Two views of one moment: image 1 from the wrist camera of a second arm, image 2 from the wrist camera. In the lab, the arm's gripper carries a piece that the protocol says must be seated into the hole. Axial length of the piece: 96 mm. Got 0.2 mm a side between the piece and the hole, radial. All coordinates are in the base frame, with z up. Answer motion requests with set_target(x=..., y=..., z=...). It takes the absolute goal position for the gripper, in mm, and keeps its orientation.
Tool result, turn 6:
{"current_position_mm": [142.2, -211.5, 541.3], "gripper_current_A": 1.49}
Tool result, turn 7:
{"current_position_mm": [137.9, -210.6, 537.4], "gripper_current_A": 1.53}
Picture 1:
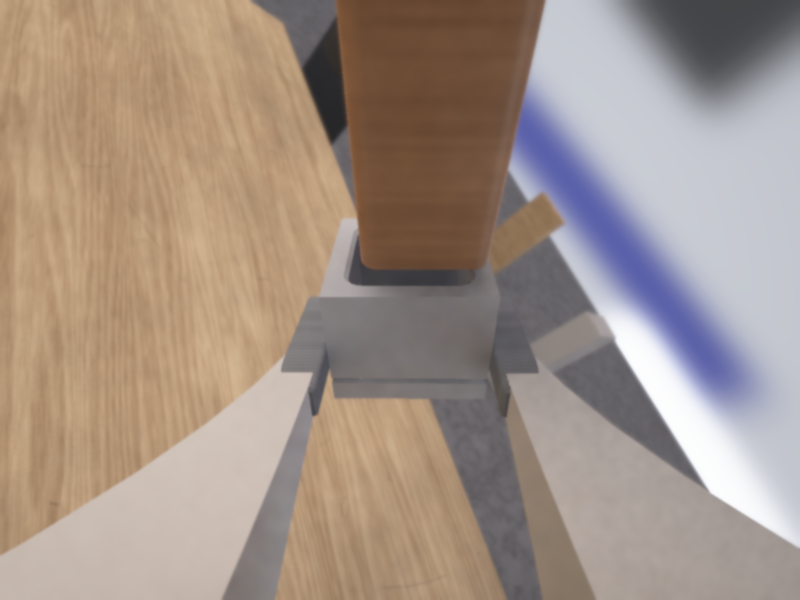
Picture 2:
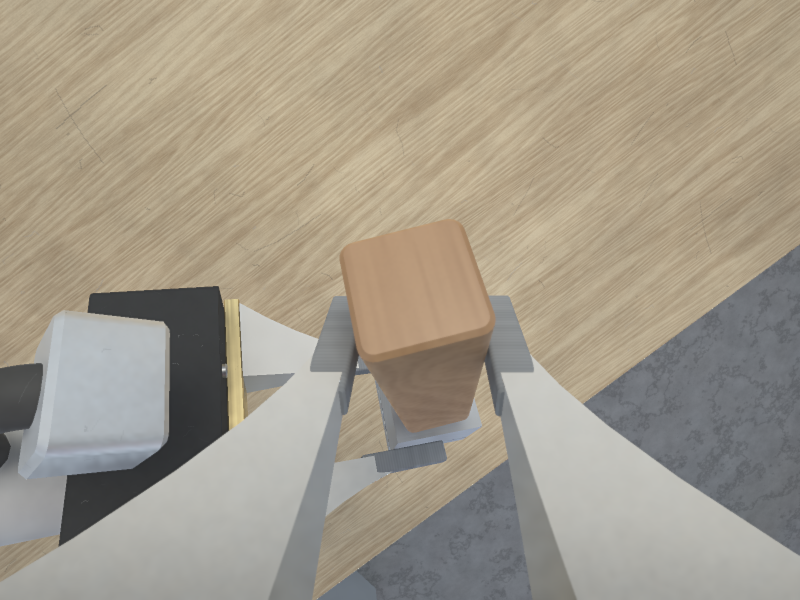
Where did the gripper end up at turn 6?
[142.2, -211.5, 541.3]
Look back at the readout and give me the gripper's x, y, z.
[137.9, -210.6, 537.4]
